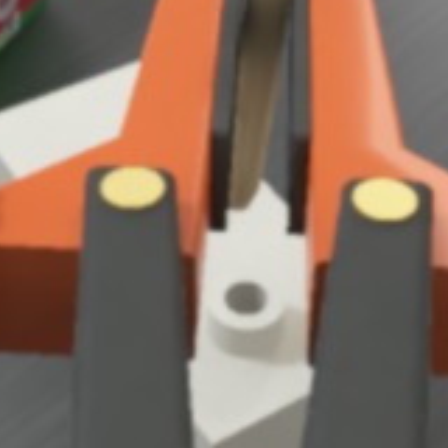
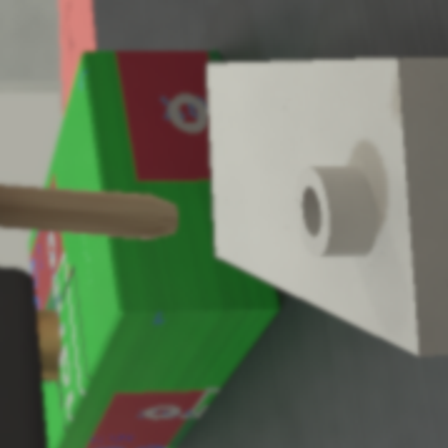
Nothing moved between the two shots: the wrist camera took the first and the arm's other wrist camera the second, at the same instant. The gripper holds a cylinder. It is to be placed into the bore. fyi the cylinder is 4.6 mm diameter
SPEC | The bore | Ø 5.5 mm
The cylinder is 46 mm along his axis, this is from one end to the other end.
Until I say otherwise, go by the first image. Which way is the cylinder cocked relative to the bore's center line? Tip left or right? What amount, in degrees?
Left, 5 degrees
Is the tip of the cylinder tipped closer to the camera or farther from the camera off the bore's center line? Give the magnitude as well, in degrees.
Closer, 1 degree
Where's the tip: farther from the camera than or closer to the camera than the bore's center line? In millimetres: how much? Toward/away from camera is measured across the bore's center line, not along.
Farther, 1 mm
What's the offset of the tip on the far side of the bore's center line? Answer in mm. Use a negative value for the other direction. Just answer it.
1
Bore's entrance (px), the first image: [246, 298]
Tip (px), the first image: [237, 202]
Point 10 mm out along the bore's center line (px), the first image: [248, 239]
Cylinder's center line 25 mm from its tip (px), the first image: [264, 25]
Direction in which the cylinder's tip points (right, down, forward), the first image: [-0.11, 0.82, 0.56]
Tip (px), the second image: [173, 218]
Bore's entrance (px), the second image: [311, 211]
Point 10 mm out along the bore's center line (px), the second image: [222, 213]
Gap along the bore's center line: 15 mm
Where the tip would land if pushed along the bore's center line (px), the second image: [306, 216]
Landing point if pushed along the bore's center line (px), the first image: [234, 292]
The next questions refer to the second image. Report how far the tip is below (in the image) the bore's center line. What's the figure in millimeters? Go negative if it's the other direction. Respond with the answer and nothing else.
1
